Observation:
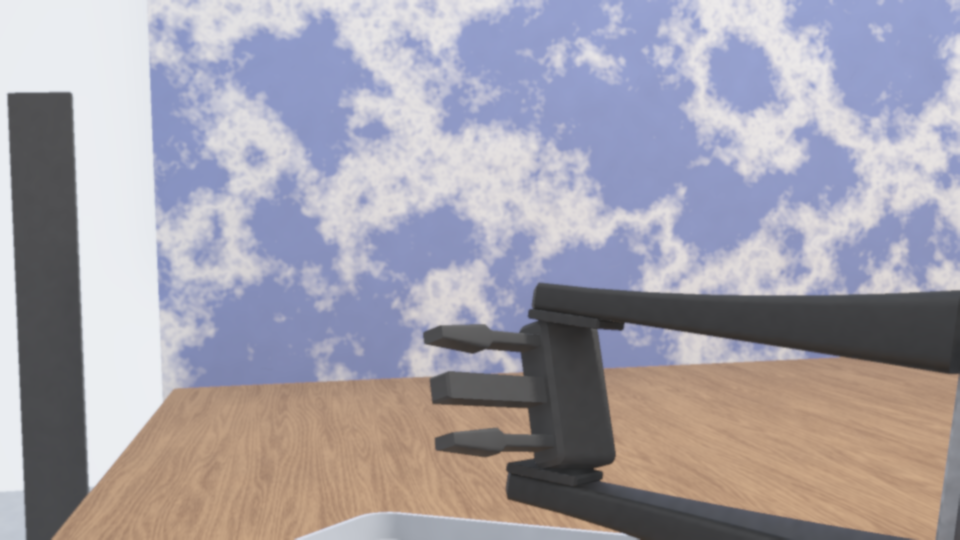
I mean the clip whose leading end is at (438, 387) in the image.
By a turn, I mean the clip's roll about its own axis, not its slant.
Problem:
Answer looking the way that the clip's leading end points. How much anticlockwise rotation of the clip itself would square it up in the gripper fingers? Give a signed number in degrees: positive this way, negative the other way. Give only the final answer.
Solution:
22

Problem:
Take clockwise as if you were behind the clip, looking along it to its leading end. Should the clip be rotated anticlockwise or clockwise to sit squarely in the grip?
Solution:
anticlockwise
